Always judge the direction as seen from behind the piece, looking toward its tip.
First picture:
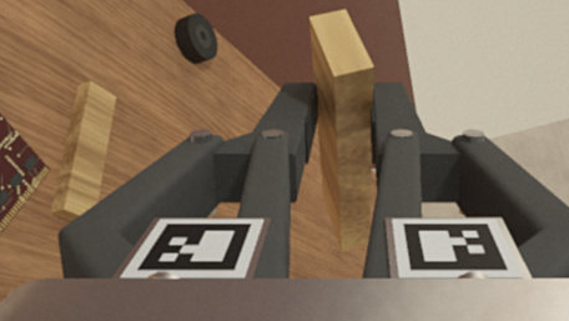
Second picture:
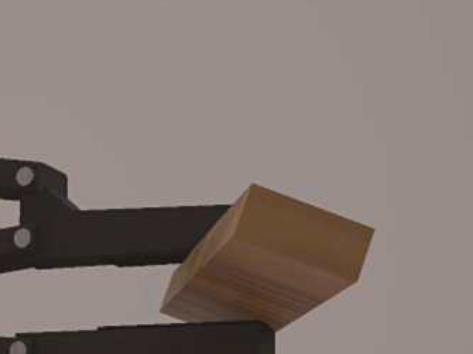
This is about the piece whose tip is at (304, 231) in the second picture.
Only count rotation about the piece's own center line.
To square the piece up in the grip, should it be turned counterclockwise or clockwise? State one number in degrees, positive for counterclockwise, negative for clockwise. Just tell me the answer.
-18
